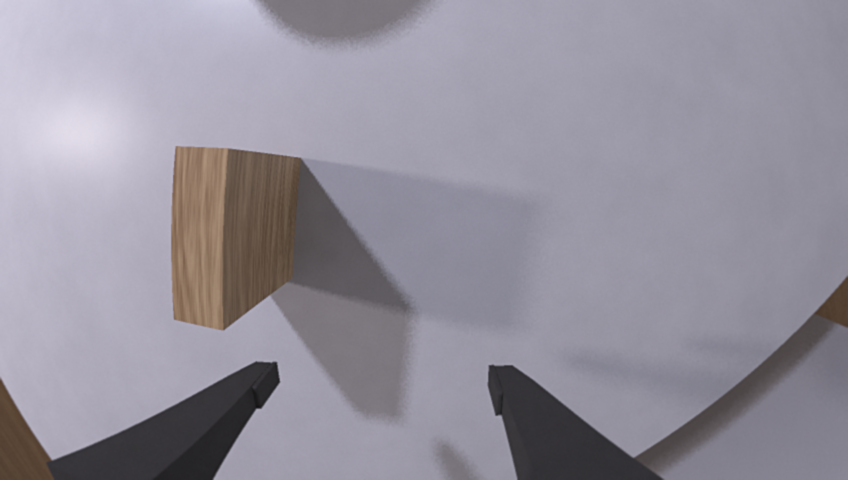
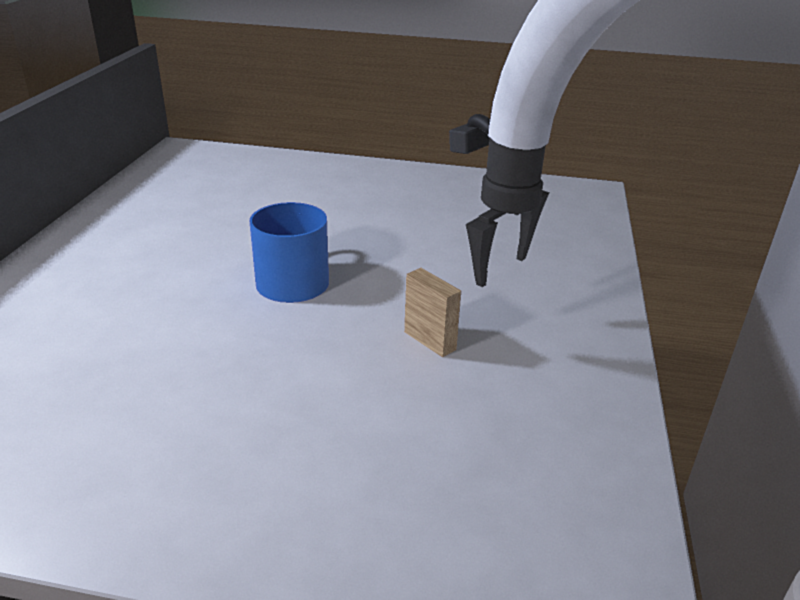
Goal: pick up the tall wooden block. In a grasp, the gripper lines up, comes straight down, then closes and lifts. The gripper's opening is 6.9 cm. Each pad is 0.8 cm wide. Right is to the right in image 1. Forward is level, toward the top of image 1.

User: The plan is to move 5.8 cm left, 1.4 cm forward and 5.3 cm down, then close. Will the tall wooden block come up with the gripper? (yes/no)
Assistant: yes
